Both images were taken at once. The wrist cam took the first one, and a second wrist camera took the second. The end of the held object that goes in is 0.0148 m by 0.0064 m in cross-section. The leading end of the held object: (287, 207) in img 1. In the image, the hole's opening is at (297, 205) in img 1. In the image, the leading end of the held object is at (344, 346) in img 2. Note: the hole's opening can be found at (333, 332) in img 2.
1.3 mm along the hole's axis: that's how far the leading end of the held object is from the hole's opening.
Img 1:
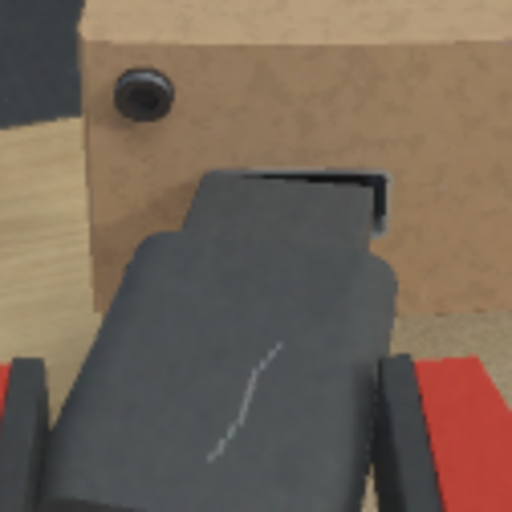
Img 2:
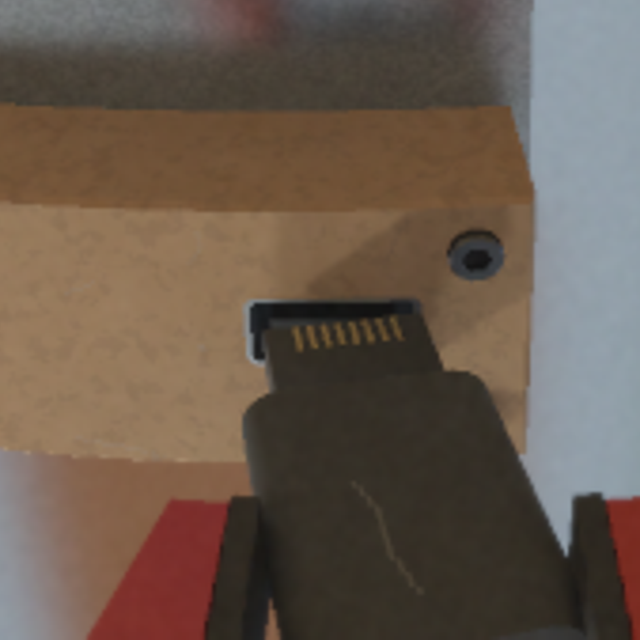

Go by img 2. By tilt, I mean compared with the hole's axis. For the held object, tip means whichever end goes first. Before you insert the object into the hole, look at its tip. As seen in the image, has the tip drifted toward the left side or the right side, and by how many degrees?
The left side, 9 degrees

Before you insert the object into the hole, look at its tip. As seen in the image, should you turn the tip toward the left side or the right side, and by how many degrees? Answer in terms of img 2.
The right side, 9 degrees

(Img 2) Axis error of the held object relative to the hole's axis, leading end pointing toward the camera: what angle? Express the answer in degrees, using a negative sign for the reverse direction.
1

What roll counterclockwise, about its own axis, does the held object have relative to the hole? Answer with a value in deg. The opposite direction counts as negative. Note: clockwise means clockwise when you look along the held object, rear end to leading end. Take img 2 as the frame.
0

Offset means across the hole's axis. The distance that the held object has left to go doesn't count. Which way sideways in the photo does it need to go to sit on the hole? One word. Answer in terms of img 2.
left

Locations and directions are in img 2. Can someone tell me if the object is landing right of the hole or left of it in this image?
It's landing right of it.
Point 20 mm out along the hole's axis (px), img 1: (300, 353)
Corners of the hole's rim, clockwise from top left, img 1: (209, 173), (387, 173), (383, 234), (210, 234)
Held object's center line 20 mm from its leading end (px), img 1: (243, 352)
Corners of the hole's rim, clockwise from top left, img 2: (248, 303), (416, 300), (416, 358), (253, 361)
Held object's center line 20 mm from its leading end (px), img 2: (387, 486)
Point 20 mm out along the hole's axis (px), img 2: (333, 470)
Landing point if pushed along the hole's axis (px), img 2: (343, 338)
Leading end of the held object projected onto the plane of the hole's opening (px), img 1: (287, 198)

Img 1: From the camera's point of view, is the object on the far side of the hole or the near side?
The near side

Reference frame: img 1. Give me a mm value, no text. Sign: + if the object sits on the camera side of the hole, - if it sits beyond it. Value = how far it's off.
1
